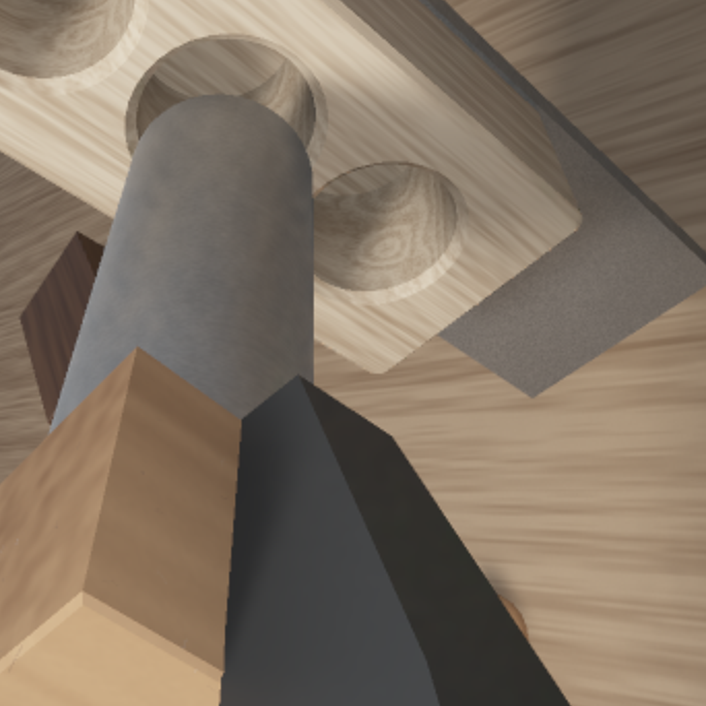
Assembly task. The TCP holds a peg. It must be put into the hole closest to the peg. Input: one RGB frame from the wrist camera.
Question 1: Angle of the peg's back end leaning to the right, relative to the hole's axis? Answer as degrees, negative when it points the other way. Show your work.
Tip at [222, 179]
50 mm back along its center line: [194, 375]
If it were straight, that would be at [249, 437]
The difference has a component of 46.1 px to the left
At about 8.52 px/mm, that's 46.1 / 8.52 = 5.4 mm
Its back end leans asin(5.4 / 50) = 6° that way, so its tip points to the right
Final answer: -6
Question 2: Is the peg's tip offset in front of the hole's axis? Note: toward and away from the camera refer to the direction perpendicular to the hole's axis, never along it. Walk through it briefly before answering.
Tip at [222, 179], hole at [227, 130]
Gap along the axis ≈ 9.4 mm
Pushed straight in, it lands at [218, 141]
Its miss has a component of 10.2 px away from the viewer
Scale that way ≈ 5.59 px/mm
Offset = 10.2 / 5.59 = 1.8 mm
Final answer: No
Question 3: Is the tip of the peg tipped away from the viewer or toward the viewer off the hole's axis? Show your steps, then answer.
Tip at [222, 179]
50 mm back along its center line: [194, 375]
If it were straight, that would be at [249, 437]
The difference has a component of 58.5 px toward the viewer
At about 5.57 px/mm, that's 58.5 / 5.57 = 10.5 mm
Its back end leans asin(10.5 / 50) = 12° that way, so its tip points away from the viewer
Final answer: Away
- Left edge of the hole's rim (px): [137, 140]
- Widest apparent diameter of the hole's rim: 181 px
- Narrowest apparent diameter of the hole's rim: 157 px
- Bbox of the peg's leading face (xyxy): [145, 103, 299, 248]
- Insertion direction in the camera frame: [-0.07, -0.80, 0.60]
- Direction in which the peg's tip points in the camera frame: [0.05, -0.66, 0.75]
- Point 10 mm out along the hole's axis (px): [231, 170]
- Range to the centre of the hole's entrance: 16.6 cm
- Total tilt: 14°
